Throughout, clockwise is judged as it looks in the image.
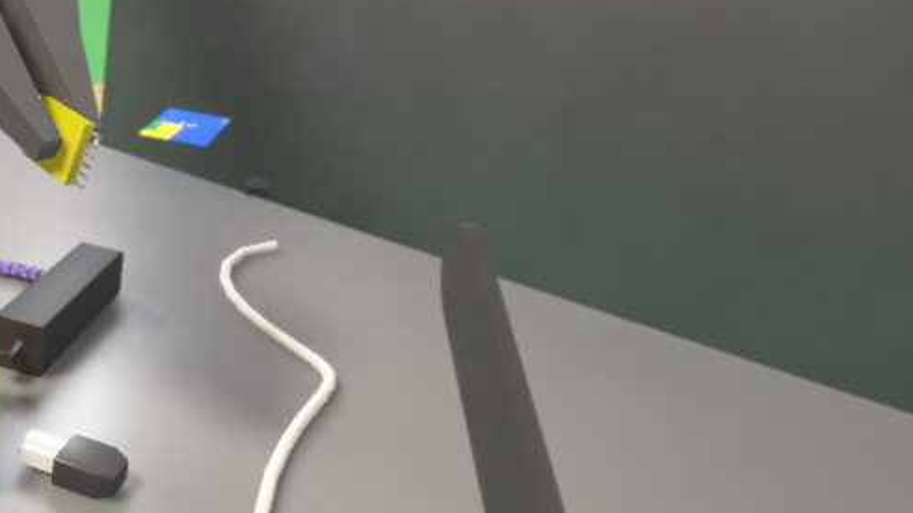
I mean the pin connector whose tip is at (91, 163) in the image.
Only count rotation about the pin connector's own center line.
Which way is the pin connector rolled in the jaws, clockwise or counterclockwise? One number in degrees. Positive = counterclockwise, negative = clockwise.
-21
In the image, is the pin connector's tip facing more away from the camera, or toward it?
toward
